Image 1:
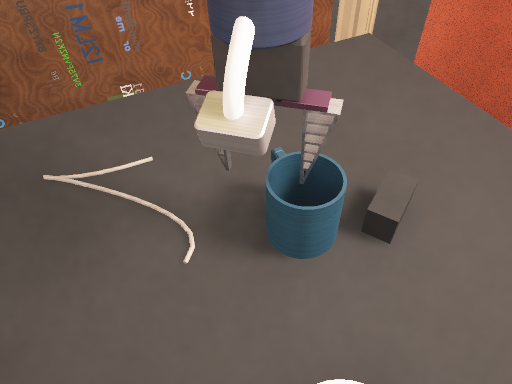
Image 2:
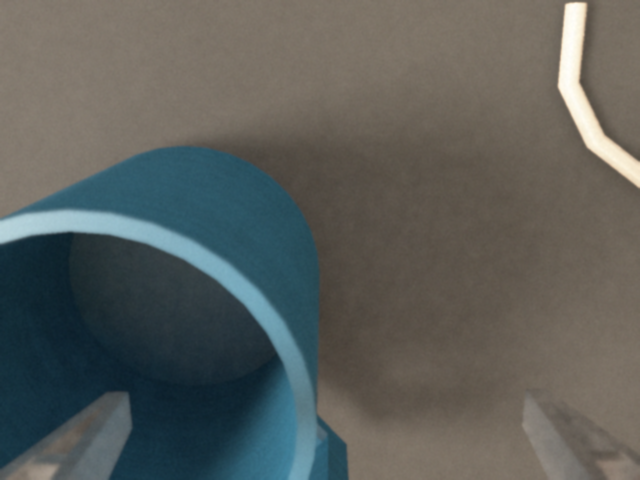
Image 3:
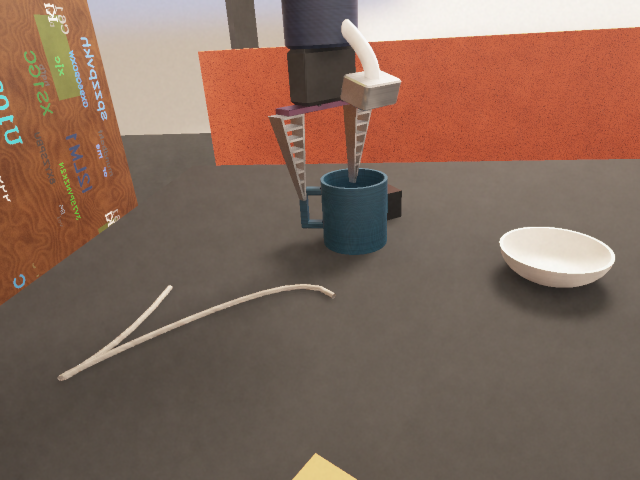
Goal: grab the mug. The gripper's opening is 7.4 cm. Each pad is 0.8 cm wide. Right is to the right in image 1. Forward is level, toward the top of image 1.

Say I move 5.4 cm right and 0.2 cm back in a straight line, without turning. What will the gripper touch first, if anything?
The mug
